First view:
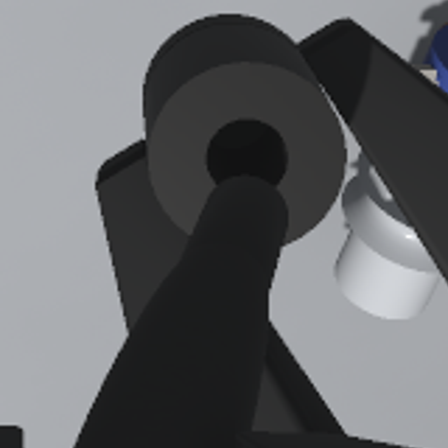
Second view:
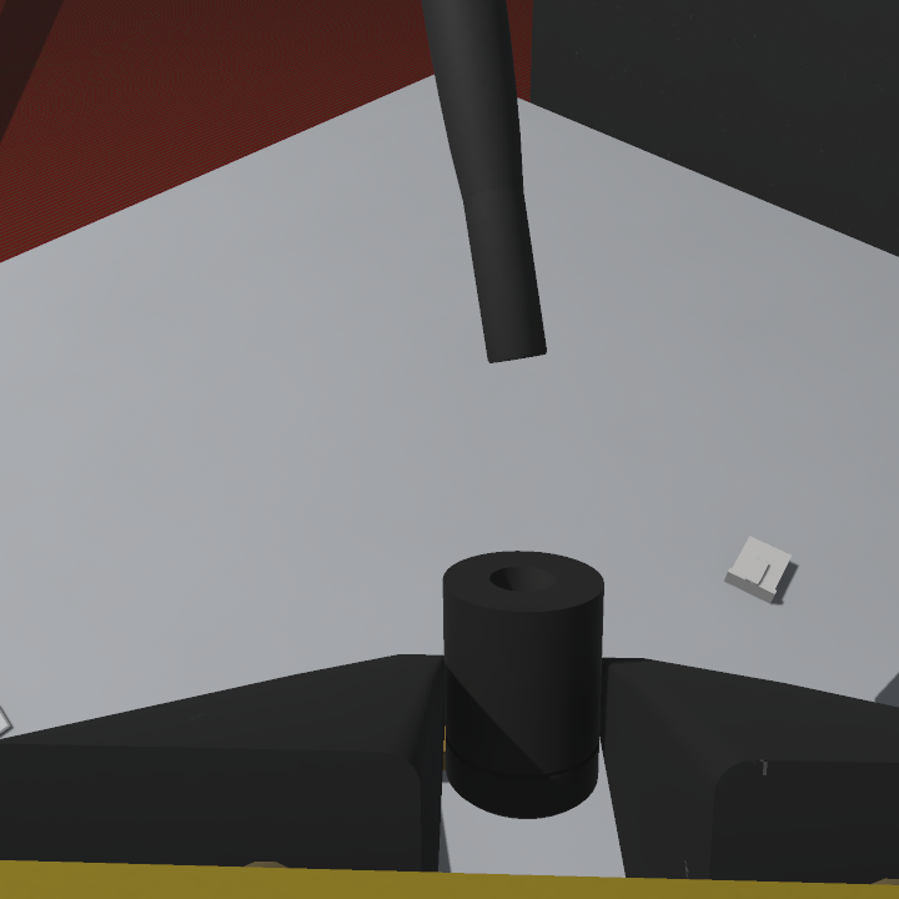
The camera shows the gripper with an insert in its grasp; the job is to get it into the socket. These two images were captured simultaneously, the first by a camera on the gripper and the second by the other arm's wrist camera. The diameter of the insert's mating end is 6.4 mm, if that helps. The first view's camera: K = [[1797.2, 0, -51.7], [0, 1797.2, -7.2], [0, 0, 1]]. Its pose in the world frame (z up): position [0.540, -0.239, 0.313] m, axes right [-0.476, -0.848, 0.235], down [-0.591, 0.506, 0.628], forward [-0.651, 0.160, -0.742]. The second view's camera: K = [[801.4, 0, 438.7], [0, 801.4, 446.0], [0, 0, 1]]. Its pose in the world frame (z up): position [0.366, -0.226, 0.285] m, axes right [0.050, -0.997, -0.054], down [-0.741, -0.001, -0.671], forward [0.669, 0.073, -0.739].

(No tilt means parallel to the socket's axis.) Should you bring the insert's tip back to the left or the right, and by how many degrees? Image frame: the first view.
The left, 9.9°
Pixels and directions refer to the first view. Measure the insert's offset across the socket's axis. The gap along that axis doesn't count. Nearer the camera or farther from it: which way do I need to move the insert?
Farther from it.
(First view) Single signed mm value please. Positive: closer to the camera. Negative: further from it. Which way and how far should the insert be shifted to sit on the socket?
-2
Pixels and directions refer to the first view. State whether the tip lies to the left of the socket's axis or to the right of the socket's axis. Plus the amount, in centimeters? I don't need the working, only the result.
0.1 cm left
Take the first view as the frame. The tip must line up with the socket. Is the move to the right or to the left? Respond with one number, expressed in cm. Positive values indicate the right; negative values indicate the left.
0.1
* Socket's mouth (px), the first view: [247, 158]
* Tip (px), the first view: [246, 215]
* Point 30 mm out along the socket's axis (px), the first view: [280, 266]
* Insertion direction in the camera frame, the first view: [0.08, -0.17, 0.98]
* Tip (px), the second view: [517, 358]
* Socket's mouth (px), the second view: [522, 578]
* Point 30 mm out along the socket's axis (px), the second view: [524, 300]
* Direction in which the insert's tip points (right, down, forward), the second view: [0.16, 0.98, 0.11]
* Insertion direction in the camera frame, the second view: [0.01, 0.98, 0.22]
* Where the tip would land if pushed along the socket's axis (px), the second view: [516, 569]
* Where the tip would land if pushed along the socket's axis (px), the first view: [225, 136]
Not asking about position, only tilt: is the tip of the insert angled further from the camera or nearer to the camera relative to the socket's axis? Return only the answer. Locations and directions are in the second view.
Nearer
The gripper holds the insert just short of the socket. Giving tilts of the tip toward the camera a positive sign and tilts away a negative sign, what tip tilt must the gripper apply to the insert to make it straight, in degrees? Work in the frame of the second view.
-5.2°
